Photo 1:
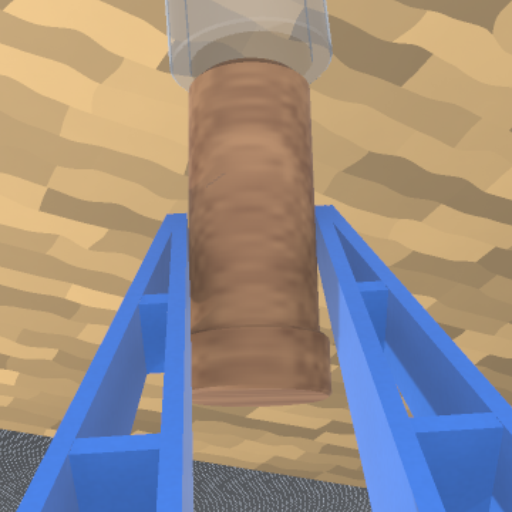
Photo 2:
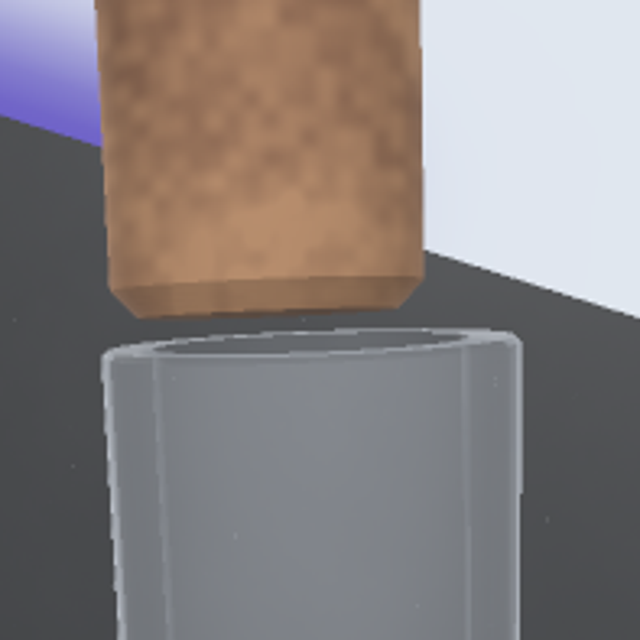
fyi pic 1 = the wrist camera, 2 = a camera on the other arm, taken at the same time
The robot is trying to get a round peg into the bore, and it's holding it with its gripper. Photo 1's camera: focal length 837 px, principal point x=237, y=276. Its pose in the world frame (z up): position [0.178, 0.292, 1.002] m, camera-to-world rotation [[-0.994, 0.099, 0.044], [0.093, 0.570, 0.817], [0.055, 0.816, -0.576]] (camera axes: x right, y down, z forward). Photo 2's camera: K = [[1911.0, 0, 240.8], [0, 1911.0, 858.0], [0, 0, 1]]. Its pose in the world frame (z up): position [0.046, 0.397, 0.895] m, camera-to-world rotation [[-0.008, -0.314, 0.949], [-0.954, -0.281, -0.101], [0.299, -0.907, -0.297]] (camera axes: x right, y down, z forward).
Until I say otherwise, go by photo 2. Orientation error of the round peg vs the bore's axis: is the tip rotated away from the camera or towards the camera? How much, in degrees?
towards, 4°
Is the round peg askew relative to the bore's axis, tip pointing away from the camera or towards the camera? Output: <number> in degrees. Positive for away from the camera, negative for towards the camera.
-4
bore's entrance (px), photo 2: x=310, y=342
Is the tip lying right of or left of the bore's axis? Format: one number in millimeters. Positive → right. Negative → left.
-3
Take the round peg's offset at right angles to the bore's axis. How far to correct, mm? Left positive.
-3 mm
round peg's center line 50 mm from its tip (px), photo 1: x=254, y=368
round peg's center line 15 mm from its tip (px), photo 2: x=260, y=74
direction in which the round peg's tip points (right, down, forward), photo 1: [-0.01, -0.96, 0.27]
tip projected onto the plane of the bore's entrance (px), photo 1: x=248, y=73
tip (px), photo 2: x=268, y=313
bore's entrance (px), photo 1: x=251, y=65
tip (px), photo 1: x=249, y=83
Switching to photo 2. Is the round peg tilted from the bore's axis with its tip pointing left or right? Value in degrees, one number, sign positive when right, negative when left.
0
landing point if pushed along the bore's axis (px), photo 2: x=269, y=343
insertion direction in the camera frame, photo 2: [0.04, 0.95, 0.31]
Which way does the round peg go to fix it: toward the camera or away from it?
Toward the camera, 1 mm.
